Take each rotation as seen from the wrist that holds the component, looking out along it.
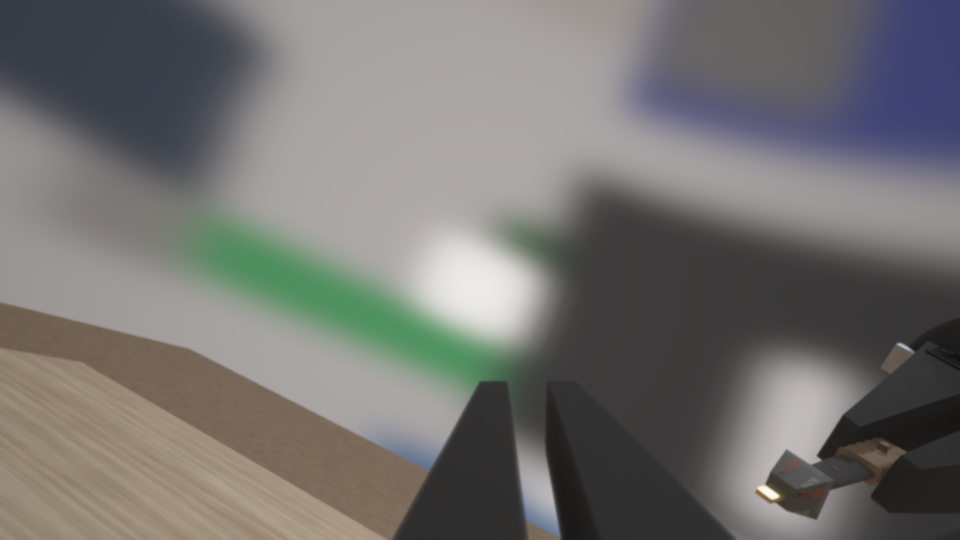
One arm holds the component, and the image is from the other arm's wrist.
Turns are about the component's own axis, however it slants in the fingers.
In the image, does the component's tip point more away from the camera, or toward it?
toward

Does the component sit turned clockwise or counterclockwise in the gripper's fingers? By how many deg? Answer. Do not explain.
clockwise, 7°
